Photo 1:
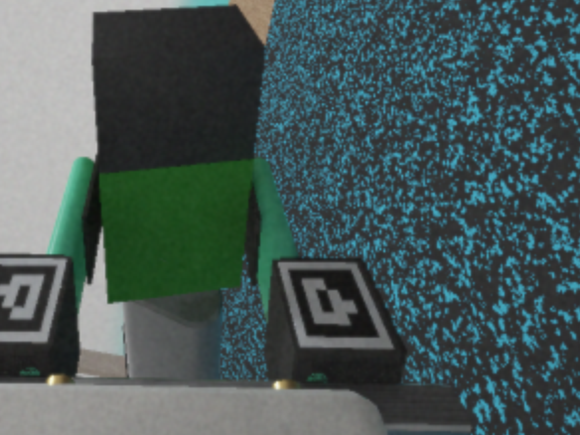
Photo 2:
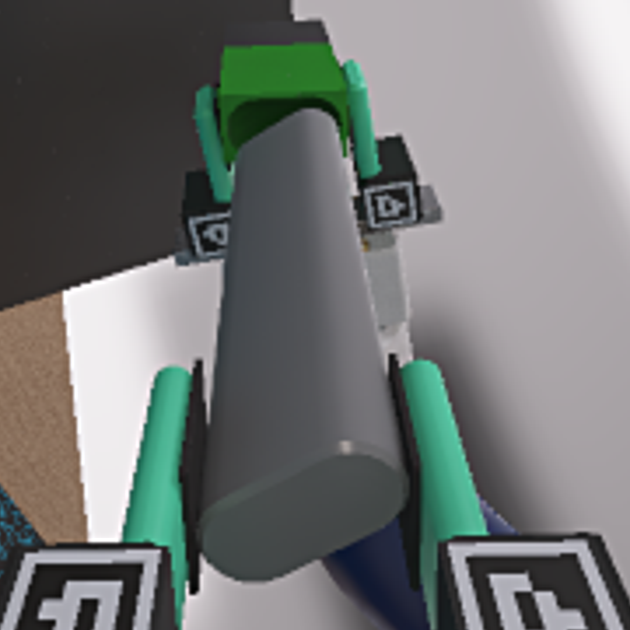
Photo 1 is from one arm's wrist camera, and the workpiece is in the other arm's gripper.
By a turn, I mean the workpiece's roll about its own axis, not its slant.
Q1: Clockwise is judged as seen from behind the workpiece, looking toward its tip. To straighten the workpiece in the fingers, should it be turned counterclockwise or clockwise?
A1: clockwise
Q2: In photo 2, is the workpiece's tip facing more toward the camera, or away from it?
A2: away
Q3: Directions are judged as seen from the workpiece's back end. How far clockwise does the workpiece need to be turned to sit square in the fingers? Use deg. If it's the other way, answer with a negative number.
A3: 31
